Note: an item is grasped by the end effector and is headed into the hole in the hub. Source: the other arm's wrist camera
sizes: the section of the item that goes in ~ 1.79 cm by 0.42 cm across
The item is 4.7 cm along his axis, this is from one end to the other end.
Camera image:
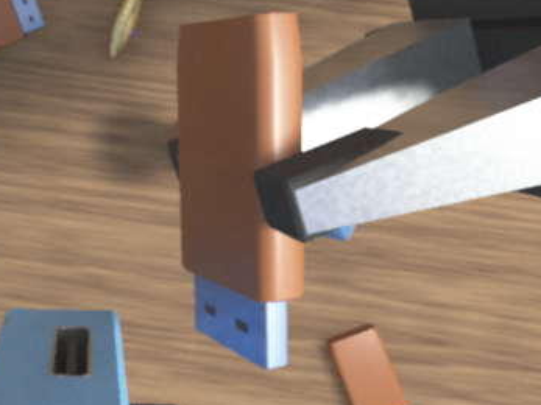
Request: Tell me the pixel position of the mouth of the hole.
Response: (71, 349)
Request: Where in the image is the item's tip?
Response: (238, 345)
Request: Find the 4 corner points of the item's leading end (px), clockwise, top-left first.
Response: (193, 329), (216, 324), (291, 365), (264, 371)
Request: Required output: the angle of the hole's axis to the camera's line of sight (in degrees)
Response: 68 degrees
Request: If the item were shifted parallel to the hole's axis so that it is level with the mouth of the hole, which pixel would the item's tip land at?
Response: (238, 351)
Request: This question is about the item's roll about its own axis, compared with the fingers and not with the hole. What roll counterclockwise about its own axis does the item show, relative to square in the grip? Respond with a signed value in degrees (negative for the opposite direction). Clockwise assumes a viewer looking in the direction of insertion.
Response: +10
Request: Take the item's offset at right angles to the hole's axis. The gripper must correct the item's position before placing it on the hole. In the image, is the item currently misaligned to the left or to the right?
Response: To the right
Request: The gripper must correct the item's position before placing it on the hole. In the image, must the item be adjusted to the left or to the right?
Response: To the left
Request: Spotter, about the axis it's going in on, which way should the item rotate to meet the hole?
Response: Clockwise
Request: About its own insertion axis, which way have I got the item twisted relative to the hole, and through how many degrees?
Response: Counterclockwise, through 24 degrees.
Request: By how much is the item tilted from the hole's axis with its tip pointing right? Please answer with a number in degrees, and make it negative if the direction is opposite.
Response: +2
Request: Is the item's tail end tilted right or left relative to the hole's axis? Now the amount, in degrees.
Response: Left, 2 degrees
